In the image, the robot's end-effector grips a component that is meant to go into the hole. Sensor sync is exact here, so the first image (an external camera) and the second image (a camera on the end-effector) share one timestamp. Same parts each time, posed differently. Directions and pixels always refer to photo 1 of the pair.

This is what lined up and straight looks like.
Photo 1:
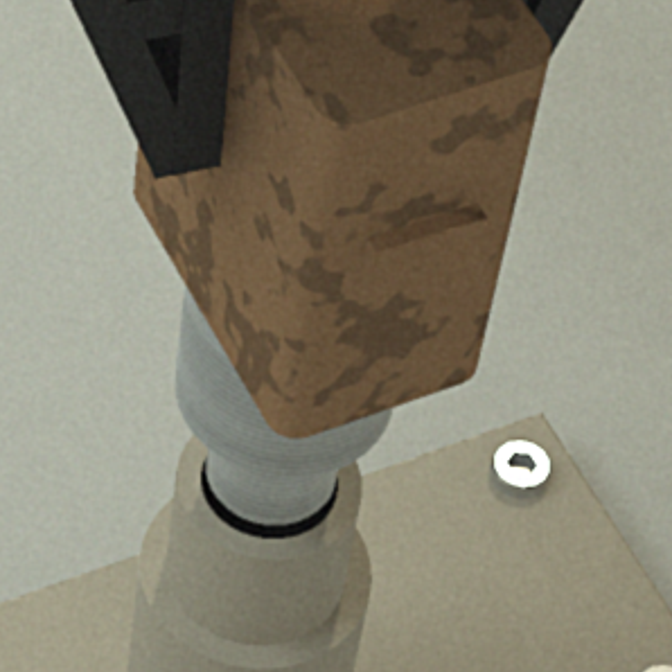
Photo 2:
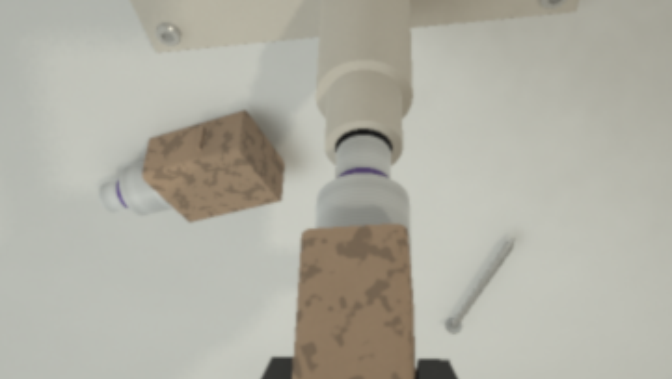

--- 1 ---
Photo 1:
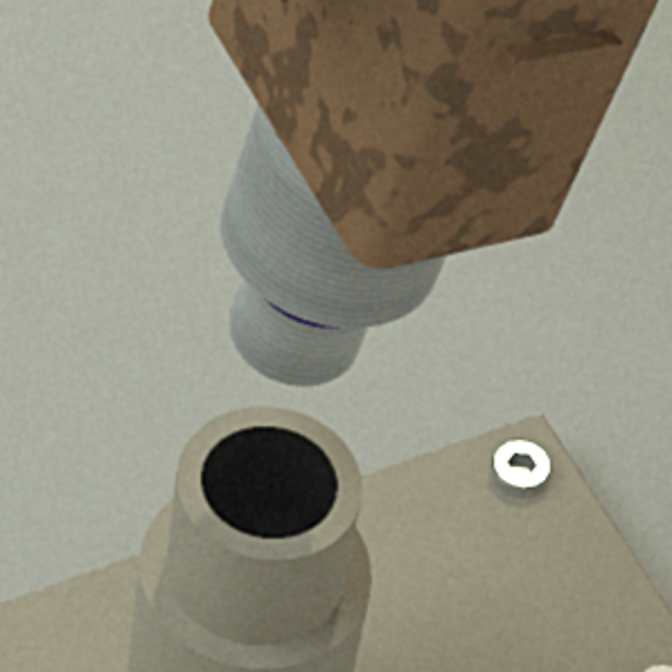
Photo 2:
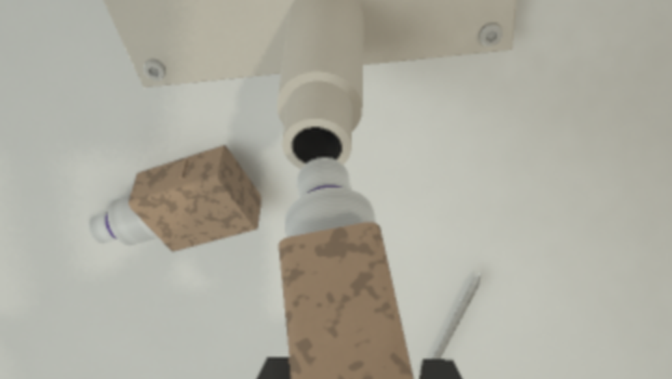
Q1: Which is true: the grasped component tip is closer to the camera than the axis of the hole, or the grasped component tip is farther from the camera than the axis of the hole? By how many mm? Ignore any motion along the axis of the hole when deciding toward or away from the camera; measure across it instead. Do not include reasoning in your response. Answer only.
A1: 4 mm farther
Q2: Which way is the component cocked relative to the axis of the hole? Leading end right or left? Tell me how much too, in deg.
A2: 8 degrees left
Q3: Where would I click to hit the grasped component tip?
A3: [292, 336]

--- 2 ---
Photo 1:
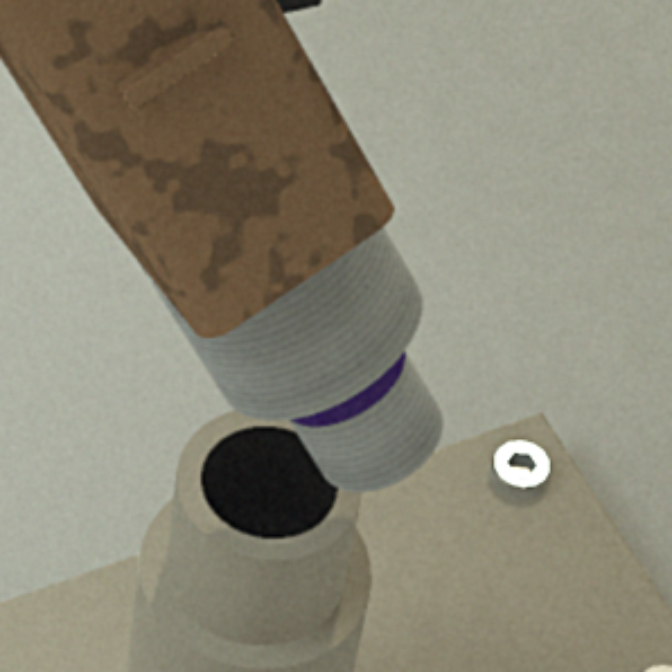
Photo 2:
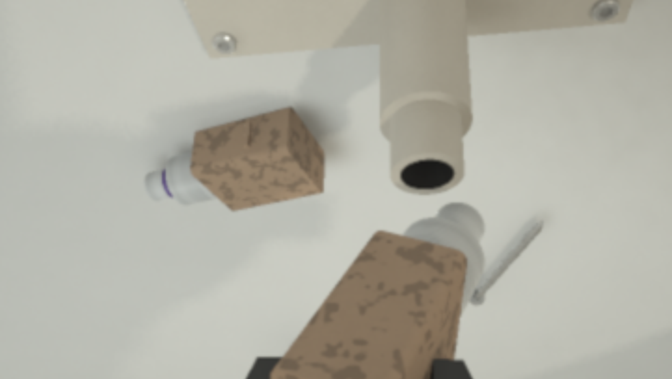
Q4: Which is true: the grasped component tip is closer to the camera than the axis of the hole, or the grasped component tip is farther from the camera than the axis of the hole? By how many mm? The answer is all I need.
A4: 1 mm closer
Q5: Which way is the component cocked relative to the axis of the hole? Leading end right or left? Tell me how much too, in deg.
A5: 33 degrees right
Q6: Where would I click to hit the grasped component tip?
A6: [384, 446]

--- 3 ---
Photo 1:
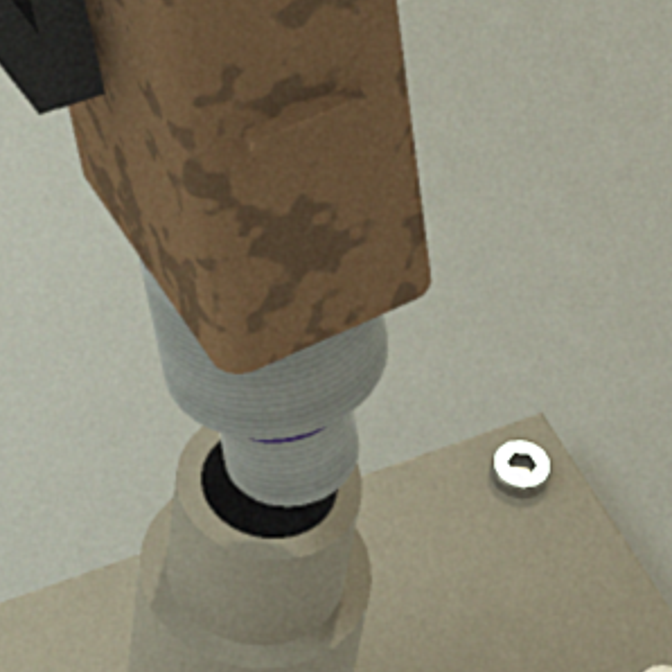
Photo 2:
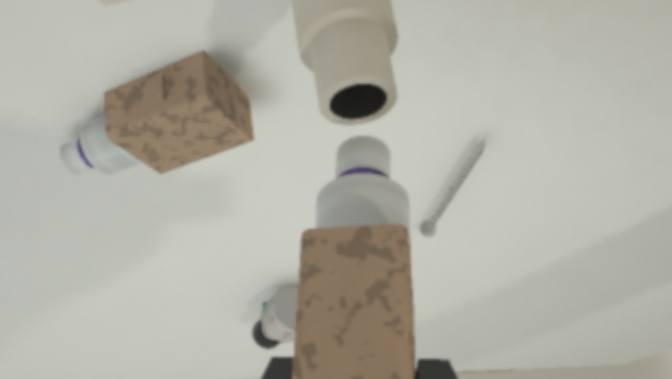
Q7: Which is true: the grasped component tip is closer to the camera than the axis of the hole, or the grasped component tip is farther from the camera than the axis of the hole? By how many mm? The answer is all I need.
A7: 3 mm closer
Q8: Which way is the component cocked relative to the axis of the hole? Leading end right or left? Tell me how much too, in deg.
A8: 13 degrees right
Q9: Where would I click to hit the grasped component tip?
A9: [293, 457]

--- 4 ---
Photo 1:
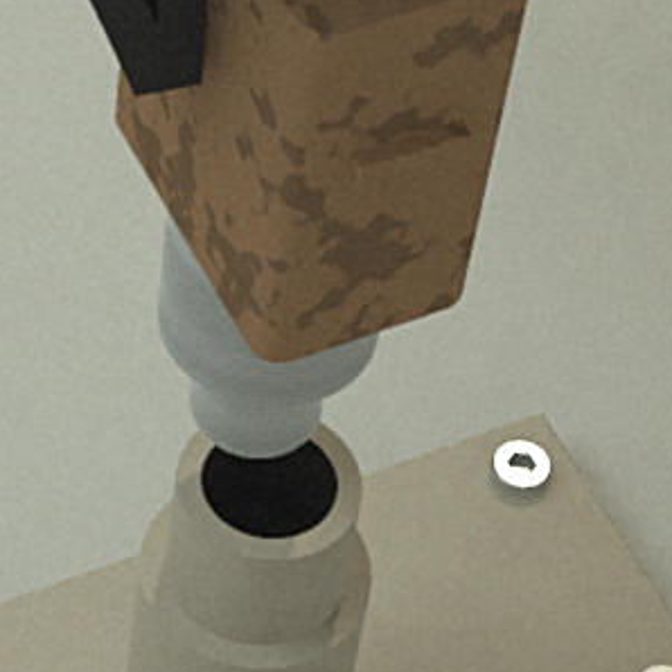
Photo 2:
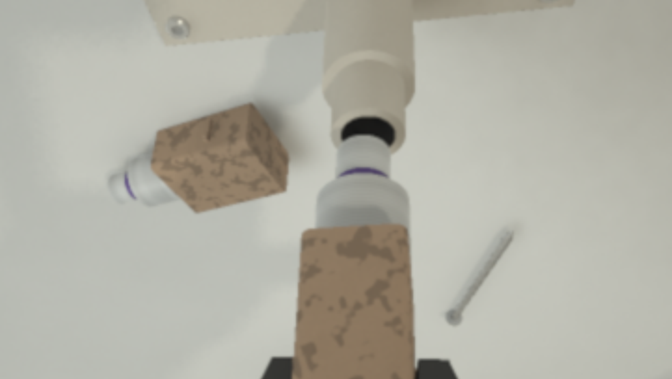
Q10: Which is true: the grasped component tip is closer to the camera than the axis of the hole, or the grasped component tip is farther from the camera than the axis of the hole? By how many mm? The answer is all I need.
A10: 2 mm farther
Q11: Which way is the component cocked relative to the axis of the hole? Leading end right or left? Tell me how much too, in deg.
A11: 0 degrees
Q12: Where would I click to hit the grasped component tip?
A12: [255, 406]

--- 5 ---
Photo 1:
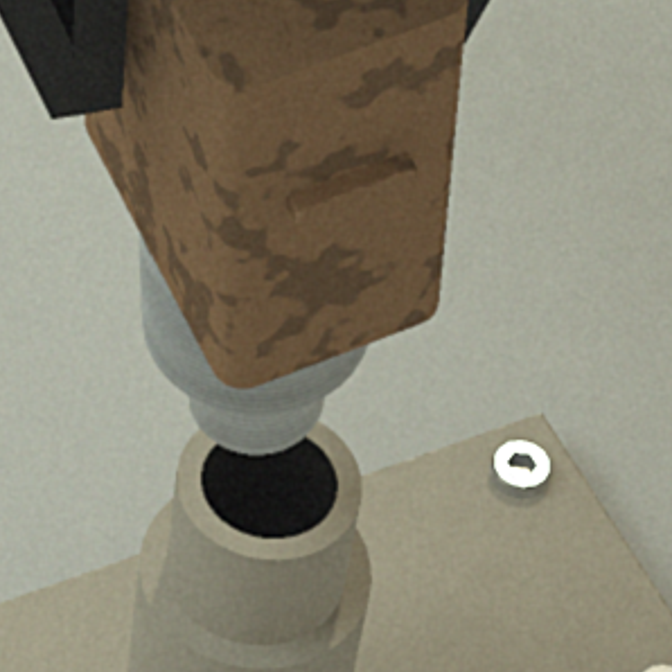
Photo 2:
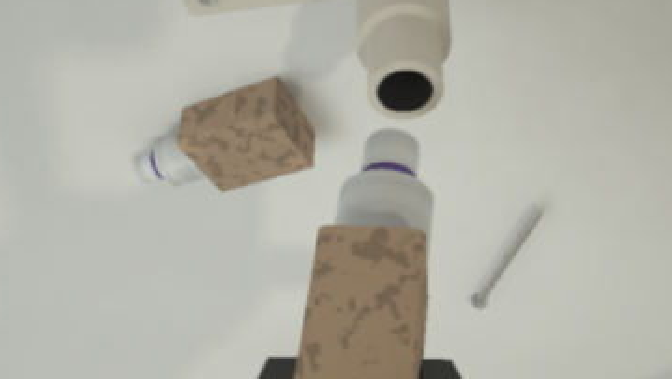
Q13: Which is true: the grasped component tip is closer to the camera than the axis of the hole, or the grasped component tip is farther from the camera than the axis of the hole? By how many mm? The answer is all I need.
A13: 1 mm closer
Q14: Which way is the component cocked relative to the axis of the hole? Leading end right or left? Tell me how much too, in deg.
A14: 4 degrees right
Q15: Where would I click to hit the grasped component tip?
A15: [256, 398]
